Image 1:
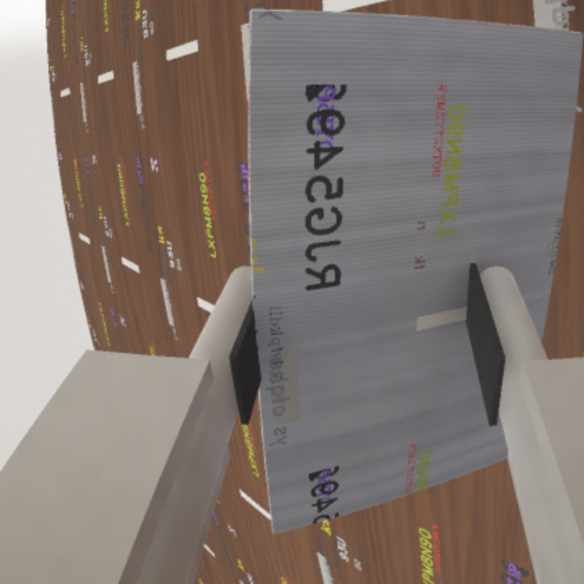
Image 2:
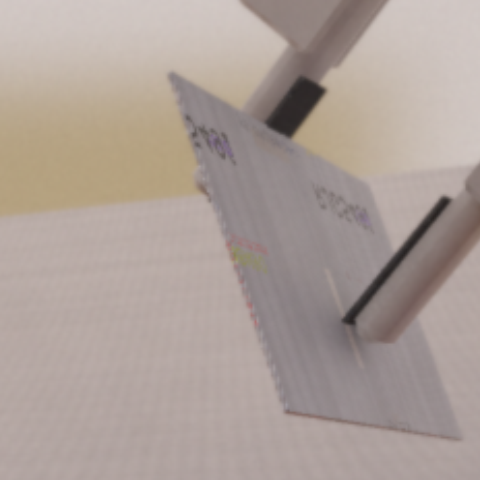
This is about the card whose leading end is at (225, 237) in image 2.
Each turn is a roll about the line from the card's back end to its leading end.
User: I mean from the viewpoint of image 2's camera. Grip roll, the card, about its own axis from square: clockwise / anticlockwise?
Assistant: clockwise

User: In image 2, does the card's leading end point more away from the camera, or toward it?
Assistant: toward

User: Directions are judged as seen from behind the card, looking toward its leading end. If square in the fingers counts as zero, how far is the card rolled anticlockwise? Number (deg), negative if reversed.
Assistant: 27

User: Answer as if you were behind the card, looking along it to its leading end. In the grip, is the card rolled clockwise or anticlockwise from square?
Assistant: anticlockwise

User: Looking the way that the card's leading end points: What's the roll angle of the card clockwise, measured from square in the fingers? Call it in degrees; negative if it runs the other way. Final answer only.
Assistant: -27
